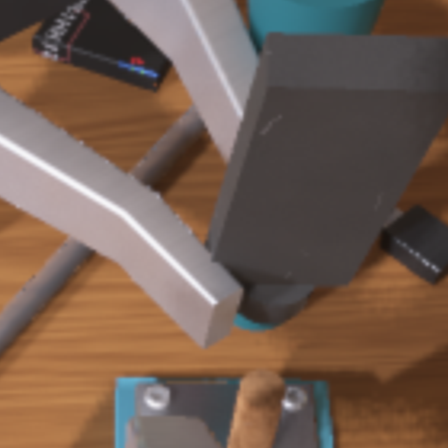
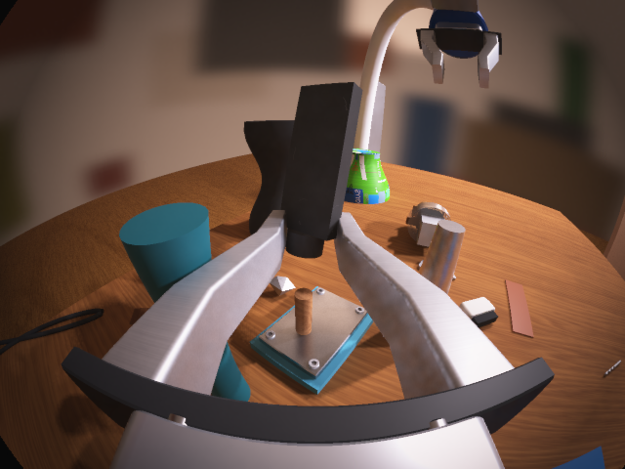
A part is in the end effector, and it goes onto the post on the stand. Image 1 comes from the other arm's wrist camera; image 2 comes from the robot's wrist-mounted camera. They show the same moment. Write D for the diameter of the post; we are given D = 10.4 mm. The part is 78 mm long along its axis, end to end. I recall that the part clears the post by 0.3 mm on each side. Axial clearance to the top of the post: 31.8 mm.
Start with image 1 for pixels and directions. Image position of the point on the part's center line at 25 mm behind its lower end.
(291, 229)
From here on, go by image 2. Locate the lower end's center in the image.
(303, 251)
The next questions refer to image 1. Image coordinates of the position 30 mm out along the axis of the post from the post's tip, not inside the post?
(282, 306)
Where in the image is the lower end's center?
(266, 284)
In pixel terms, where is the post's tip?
(263, 389)
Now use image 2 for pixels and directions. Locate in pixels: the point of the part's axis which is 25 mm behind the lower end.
(311, 199)
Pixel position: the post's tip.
(303, 293)
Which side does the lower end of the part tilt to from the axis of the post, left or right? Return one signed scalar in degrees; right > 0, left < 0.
-7.3
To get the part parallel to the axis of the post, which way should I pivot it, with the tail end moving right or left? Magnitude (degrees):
7.3° left
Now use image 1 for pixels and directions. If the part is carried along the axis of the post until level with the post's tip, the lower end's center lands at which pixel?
(248, 373)
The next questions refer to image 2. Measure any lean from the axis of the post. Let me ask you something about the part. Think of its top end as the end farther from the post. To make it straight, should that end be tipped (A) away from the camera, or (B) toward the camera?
B
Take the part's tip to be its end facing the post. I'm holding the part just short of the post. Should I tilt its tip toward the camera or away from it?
Away from the camera.
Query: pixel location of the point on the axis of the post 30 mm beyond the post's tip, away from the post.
(304, 249)
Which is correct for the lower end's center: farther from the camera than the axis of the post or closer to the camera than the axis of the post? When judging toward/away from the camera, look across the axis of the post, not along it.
closer
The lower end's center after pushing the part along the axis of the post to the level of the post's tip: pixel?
(303, 300)
